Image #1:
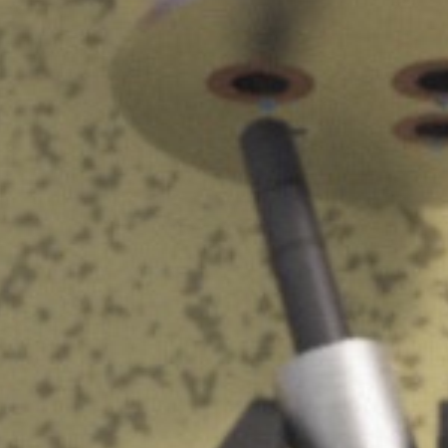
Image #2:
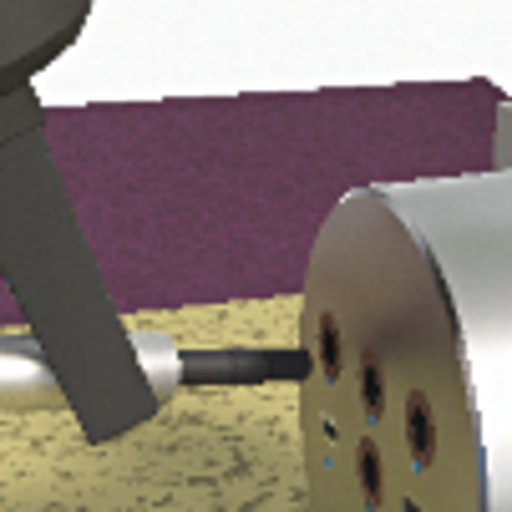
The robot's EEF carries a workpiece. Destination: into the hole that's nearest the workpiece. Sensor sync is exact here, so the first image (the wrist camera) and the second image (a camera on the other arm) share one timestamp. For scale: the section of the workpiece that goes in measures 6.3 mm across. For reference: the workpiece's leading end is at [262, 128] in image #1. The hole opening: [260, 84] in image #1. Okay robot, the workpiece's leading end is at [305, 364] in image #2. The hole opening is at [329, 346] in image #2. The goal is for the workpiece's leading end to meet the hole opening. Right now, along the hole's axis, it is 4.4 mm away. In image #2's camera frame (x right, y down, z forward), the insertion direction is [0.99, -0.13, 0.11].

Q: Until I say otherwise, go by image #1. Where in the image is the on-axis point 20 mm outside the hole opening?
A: [255, 252]
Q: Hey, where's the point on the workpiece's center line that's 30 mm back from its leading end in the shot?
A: [329, 365]
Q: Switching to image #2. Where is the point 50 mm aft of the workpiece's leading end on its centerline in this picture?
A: [55, 372]
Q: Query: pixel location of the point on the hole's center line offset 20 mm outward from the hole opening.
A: [219, 359]
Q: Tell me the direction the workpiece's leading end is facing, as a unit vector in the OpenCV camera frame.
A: [0.90, -0.07, 0.43]
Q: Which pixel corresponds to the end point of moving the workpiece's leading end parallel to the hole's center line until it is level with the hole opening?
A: [329, 361]
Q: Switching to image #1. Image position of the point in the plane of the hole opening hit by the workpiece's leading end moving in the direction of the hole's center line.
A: [264, 93]
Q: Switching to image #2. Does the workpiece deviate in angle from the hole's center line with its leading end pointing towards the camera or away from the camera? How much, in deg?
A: Away, 19°
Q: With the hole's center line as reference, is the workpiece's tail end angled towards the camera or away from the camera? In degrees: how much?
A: Towards, 19°
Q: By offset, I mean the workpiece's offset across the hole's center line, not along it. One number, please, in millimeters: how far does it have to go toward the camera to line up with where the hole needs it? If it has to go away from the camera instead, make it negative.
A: +1 mm
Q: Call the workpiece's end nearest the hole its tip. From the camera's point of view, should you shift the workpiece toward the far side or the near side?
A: The near side
